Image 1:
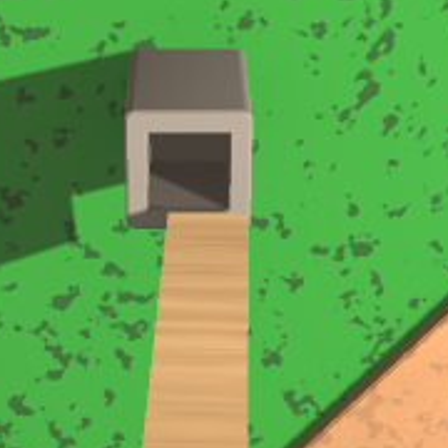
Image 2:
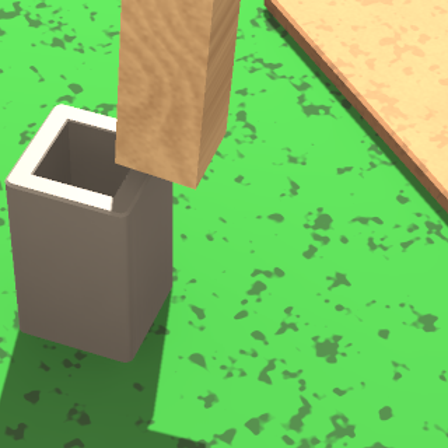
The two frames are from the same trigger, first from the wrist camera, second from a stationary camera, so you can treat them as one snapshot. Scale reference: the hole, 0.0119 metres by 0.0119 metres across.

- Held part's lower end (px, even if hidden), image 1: [208, 246]
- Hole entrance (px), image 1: [188, 172]
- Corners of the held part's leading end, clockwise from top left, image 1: [173, 214], [243, 215], [242, 276], [174, 275]
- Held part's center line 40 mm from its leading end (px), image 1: [199, 402]
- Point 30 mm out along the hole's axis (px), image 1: [188, 260]
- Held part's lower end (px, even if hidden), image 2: [170, 151]
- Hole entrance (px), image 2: [90, 157]
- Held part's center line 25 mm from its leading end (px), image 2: [181, 12]
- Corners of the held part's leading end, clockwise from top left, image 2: [150, 116], [218, 138], [192, 187], [122, 164]
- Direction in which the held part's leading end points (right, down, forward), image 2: [-0.08, 0.61, 0.79]
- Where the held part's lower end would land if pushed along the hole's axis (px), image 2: [170, 163]
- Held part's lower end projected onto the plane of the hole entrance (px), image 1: [208, 240]
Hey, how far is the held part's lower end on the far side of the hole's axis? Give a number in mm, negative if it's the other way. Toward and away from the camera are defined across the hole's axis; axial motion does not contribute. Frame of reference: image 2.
-1.5
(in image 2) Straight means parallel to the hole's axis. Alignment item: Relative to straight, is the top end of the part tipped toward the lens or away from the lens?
The top end is tipped 4° toward the lens.
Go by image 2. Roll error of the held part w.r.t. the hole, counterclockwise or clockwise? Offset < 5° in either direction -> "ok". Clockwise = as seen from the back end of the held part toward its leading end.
ok
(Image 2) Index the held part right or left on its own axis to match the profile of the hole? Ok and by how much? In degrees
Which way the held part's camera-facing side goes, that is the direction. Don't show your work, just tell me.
0°
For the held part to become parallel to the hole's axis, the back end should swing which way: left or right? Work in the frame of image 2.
Left
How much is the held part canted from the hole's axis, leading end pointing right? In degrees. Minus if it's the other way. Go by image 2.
-3
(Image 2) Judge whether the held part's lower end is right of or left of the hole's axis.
Right
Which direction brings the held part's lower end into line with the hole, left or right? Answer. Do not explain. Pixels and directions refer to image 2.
Left
